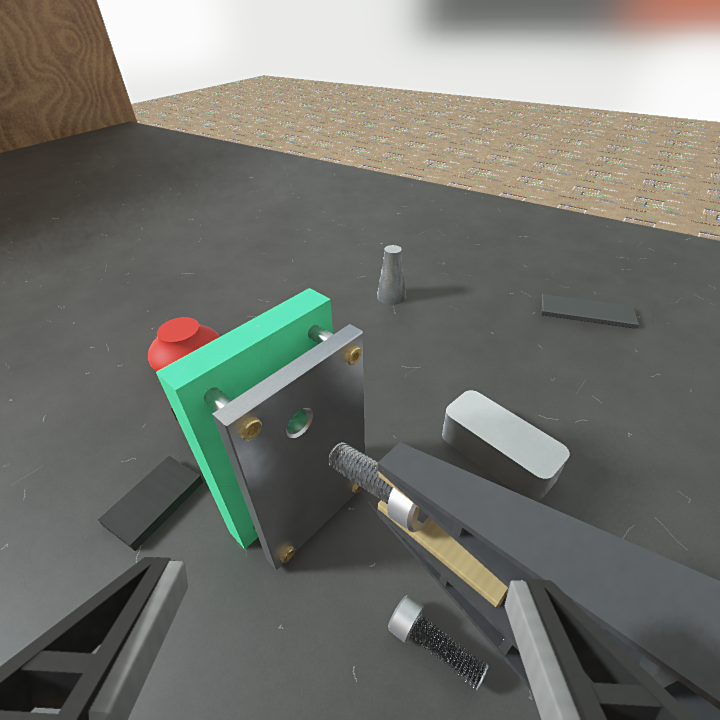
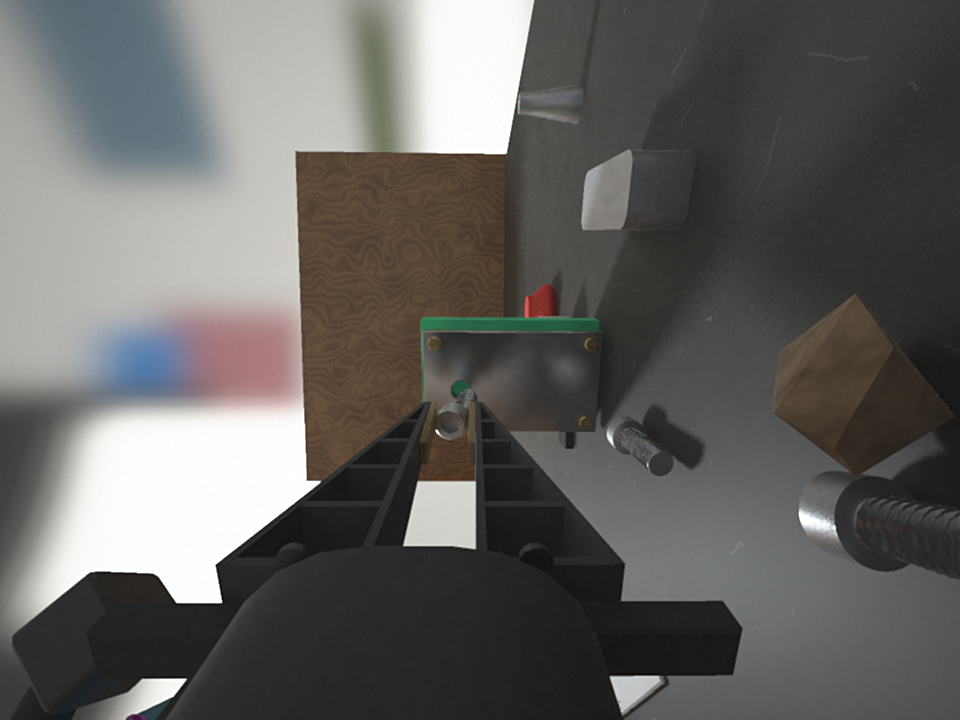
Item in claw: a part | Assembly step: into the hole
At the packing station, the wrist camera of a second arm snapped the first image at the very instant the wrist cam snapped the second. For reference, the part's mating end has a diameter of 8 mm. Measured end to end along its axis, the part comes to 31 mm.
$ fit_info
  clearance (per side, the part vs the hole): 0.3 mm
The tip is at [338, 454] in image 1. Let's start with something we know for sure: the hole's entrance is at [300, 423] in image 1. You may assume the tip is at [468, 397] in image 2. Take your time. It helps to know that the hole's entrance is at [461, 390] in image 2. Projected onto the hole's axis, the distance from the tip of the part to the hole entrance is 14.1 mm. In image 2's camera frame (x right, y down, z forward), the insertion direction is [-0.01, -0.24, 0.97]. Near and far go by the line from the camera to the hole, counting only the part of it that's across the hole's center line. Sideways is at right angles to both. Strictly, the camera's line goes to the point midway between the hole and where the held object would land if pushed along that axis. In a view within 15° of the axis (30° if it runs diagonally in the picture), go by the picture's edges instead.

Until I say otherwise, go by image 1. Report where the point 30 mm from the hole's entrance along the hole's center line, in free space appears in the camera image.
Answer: [377, 483]
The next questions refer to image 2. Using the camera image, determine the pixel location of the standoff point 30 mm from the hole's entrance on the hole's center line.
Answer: [458, 413]
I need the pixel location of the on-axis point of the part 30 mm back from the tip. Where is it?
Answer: [450, 424]
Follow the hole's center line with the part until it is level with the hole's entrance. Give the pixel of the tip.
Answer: [469, 387]
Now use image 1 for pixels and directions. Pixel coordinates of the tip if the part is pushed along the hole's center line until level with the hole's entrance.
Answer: [304, 428]
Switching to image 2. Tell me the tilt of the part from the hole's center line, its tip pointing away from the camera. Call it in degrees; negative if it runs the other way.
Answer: -1.4
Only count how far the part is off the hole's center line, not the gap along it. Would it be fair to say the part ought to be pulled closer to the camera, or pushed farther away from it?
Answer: pushed
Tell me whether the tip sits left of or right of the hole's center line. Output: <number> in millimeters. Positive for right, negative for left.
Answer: 3.7
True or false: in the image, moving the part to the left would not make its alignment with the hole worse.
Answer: True
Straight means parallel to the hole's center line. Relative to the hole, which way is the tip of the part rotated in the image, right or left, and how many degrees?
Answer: Right, 12.2 degrees
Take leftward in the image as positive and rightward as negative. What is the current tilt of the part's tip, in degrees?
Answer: -12.2°
